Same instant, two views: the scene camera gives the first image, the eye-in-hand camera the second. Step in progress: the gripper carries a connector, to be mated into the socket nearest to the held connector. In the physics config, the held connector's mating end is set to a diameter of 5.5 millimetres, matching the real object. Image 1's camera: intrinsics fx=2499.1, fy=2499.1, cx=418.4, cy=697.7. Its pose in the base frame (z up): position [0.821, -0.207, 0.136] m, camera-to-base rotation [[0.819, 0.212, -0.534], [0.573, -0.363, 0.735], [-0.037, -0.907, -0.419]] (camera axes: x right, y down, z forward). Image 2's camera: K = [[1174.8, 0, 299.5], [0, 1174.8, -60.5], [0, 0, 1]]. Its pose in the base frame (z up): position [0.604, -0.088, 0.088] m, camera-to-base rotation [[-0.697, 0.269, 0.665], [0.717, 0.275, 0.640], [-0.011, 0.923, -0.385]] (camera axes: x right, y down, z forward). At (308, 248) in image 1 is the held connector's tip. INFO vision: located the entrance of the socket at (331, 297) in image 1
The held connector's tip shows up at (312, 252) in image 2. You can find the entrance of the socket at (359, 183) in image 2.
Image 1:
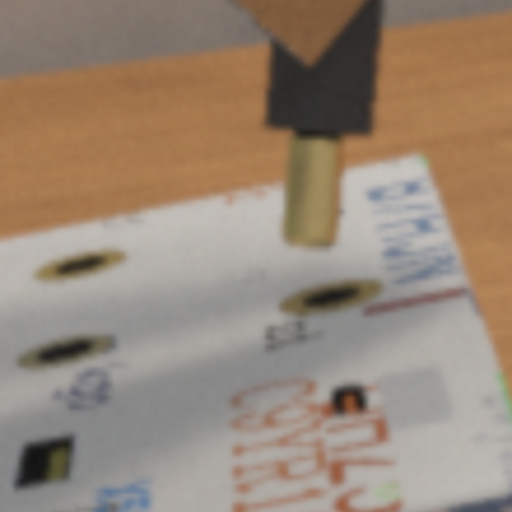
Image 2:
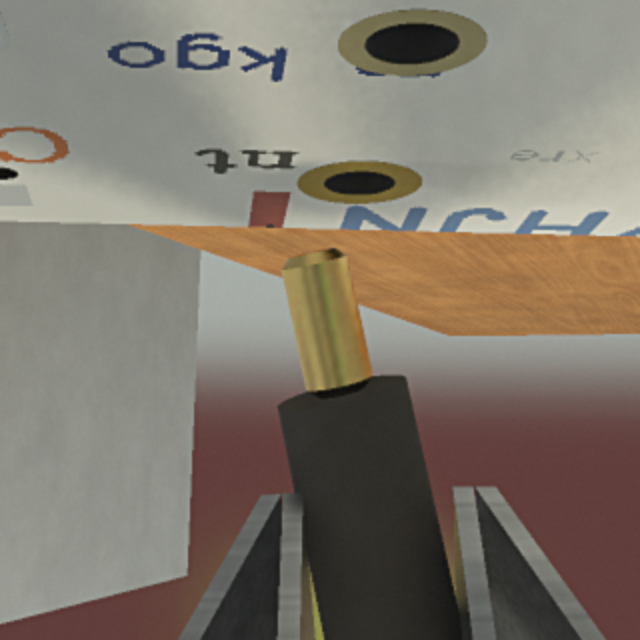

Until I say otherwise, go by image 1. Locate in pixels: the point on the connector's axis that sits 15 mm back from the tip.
(321, 89)

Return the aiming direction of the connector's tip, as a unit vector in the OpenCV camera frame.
[-0.09, 0.98, 0.18]

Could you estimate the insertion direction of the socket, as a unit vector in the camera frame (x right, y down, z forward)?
[0.18, 0.89, 0.42]

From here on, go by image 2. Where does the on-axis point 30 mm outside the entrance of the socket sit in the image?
(371, 582)

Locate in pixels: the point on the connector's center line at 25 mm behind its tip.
(382, 580)

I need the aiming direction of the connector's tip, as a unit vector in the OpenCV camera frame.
[-0.21, -0.95, 0.22]

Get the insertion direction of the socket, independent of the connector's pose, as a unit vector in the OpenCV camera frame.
[0.00, -0.86, 0.52]

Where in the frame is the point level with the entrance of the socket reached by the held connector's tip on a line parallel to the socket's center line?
(311, 177)

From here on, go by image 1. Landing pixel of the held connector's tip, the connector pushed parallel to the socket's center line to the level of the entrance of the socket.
(321, 311)

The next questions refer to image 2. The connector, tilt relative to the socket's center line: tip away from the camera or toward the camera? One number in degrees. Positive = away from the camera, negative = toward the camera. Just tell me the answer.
-19

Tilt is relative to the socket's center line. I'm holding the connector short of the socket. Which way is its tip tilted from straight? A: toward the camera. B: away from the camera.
A

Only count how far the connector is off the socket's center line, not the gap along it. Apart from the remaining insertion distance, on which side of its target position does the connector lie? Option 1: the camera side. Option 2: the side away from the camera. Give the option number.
1

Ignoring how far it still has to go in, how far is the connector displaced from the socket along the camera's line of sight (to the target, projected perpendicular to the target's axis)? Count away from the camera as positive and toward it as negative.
-1.7 mm

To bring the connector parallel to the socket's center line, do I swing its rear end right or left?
Left

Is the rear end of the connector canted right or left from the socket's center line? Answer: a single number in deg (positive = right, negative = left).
12

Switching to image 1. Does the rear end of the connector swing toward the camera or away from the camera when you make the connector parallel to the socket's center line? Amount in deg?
Toward, 14 deg

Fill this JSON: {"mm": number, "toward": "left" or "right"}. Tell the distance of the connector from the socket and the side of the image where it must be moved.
{"mm": 1.2, "toward": "right"}

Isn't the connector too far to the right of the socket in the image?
No
